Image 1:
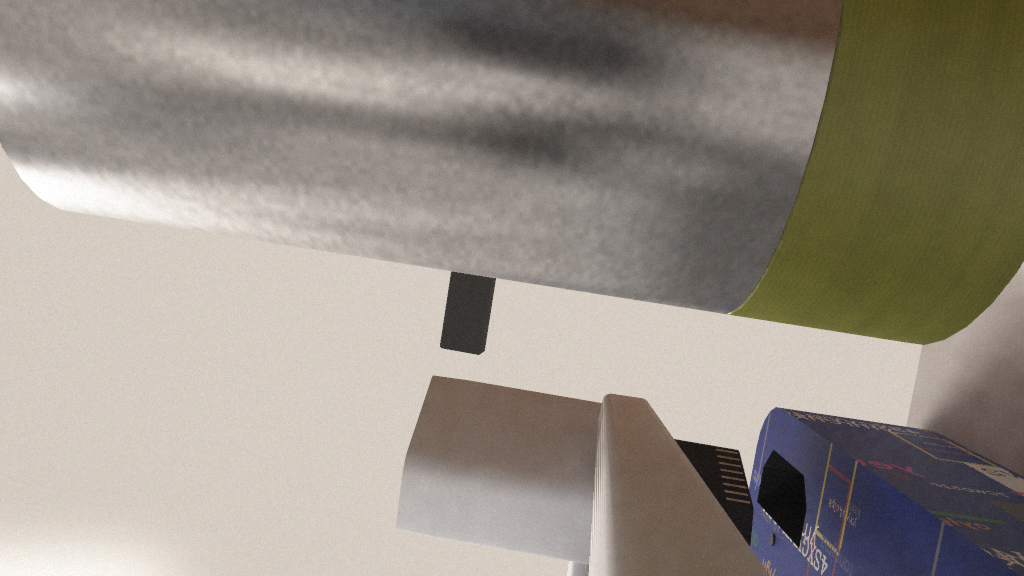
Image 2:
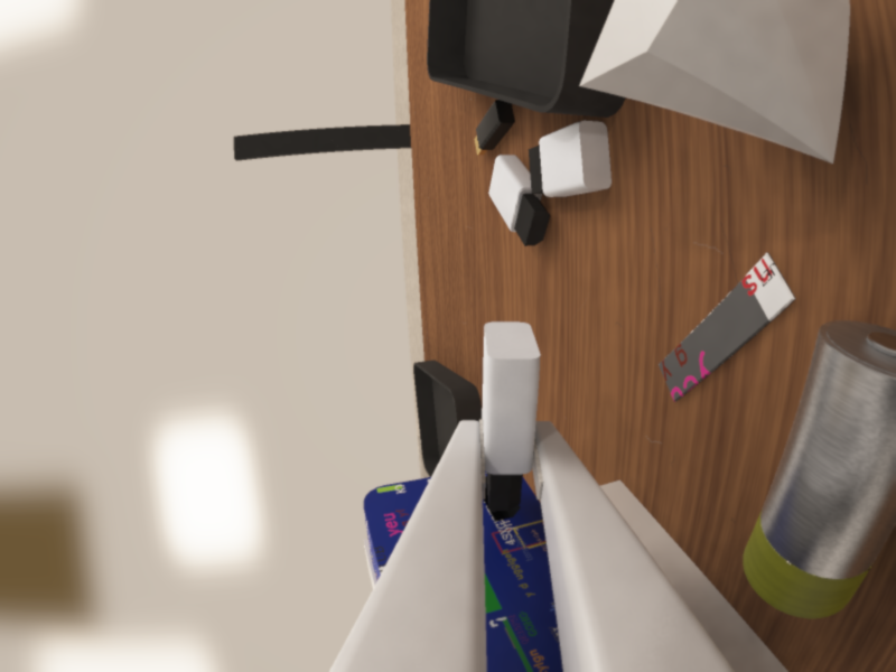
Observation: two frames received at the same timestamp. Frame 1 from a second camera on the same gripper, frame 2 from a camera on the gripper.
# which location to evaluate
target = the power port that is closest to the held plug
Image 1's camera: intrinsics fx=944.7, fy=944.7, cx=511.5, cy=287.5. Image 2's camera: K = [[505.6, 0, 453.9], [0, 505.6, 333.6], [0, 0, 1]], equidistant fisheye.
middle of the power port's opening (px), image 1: (782, 492)
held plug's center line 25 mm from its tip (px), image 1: (580, 476)
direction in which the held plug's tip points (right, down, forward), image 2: [0.00, 0.94, 0.35]
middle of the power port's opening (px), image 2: (497, 496)
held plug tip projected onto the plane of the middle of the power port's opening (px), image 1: (793, 511)
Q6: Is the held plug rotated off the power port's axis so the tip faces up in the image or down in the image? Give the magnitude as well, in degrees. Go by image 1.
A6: 1 degree down
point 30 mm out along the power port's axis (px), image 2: (502, 423)
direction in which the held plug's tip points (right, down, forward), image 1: [0.99, 0.17, -0.02]
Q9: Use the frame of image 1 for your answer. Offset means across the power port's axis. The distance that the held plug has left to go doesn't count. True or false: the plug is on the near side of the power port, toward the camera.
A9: True
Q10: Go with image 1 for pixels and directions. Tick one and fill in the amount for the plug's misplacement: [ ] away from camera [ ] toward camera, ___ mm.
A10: Toward camera, 5.7 mm
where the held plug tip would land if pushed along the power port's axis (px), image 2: (501, 508)
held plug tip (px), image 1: (739, 503)
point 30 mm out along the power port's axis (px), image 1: (600, 465)
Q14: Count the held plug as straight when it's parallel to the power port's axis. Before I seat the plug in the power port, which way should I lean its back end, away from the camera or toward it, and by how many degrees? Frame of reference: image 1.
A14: Toward the camera, by 3 degrees.
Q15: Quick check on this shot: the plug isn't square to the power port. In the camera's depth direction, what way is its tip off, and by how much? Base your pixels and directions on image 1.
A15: Toward the camera, 3°
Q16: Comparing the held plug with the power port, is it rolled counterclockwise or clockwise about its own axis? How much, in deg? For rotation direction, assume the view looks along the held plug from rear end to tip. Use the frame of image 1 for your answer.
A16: 19 degrees clockwise
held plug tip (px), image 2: (503, 489)
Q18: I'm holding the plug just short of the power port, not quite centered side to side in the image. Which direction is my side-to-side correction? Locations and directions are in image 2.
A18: Leftward.
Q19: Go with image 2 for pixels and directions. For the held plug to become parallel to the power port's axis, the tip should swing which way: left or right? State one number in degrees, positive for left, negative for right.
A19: 1
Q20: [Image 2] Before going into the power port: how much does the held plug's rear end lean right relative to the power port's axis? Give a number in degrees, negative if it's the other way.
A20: -1
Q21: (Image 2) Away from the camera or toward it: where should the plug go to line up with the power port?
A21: Away from it
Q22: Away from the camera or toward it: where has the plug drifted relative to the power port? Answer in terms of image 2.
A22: Toward it
